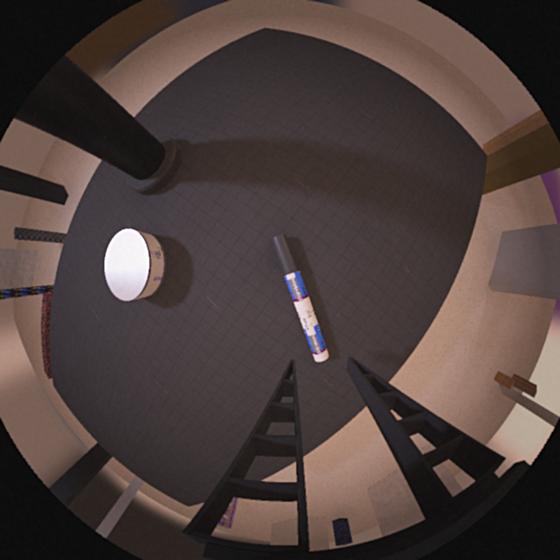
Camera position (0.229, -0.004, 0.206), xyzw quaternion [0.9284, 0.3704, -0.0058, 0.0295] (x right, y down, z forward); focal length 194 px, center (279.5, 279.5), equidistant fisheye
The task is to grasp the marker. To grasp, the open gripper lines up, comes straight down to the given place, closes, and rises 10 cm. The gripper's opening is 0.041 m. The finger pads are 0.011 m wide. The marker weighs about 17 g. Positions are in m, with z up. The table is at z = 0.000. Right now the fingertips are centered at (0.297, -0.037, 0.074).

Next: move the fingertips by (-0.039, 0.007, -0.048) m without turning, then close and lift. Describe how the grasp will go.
The fingers miss it, and close on air.

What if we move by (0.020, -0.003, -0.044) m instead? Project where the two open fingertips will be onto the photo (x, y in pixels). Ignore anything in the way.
(305, 359) and (345, 357)

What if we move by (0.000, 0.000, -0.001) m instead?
(294, 365) and (346, 363)

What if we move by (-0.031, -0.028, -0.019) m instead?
(245, 353) and (293, 354)

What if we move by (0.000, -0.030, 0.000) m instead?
(267, 388) and (319, 388)

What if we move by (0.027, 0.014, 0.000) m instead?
(331, 373) and (378, 368)

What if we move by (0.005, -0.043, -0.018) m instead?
(264, 388) and (309, 388)

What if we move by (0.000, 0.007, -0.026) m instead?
(298, 347) and (344, 345)

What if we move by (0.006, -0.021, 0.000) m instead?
(281, 386) and (332, 384)
